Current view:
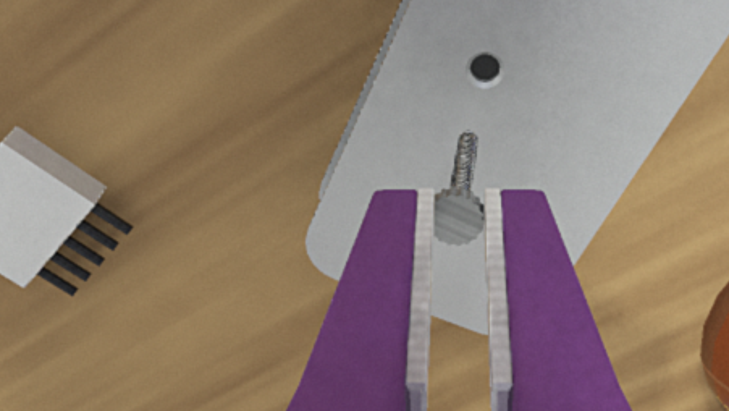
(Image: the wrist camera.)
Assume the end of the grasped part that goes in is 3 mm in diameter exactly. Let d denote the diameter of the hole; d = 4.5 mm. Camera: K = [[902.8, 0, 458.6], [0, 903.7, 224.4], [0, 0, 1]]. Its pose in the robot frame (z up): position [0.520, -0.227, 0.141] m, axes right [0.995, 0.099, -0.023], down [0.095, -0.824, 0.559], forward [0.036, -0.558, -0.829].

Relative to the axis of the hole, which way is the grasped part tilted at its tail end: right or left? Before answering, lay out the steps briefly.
Leading end at [468, 139]
20 mm back along its center line: [457, 206]
If it were straight, that would be at [466, 215]
The difference has a component of 9.1 px left
At about 7.96 px/mm, that's 9.1 / 7.96 = 1.1 mm
Its tail end leans asin(1.1 / 20) = 3° that way, so its leading end points right
=> left
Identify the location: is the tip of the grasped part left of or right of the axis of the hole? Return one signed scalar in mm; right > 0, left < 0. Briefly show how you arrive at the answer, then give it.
Leading end at [468, 139], hole at [485, 70]
Gap along the axis ≈ 9.1 mm
Pushed straight in, it lands at [469, 110]
Its miss has a component of 14.9 px left
Scale that way ≈ 6.64 px/mm
Offset = 14.9 / 6.64 = 2.2 mm
=> -2.2
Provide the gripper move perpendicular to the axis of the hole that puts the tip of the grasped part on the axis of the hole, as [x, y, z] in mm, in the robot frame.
[1.6, 6.9, 0.0]
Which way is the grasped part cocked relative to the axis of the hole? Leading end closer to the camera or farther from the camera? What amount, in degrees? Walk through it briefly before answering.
If it were straight, the grasped part would be seen about 29° from end-on
It's seen about 25° from end-on
Its tail end leans 29 - 25 = 4° closer to the camera, so its leading end points farther from the camera
=> farther, 4°
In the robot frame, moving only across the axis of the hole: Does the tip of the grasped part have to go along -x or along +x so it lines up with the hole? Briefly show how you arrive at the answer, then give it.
Move right ≈ 2.2 mm, along [1.00, 0.10, 0.00]
Move farther from the camera ≈ -6.7 mm, along [0.10, -1.00, 0.00]
x: 2.2 × 1.0 + -6.7 × 0.1 = 1.5 mm
=> +x
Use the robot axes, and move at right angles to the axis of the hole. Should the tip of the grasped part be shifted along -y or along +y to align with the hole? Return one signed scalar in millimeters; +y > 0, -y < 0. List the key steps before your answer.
Move right ≈ 2.2 mm, along [1.00, 0.10, 0.00]
Move farther from the camera ≈ -6.7 mm, along [0.10, -1.00, 0.00]
y: 2.2 × 0.1 + -6.7 × -1.0 = 6.9 mm
=> 6.9
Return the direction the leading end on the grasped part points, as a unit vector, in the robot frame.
[0.06, -0.06, -1.00]
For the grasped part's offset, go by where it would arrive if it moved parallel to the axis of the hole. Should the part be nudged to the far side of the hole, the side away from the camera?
No
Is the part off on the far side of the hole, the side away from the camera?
Yes
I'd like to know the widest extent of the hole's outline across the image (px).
30 px
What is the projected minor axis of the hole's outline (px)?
28 px
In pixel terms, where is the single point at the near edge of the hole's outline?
[485, 56]
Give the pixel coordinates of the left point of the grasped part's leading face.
[458, 138]
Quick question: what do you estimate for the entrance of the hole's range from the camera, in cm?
13.6 cm
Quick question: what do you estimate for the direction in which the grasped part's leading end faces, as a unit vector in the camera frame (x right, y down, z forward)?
[0.08, -0.50, 0.86]
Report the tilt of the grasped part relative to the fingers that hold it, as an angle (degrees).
7°
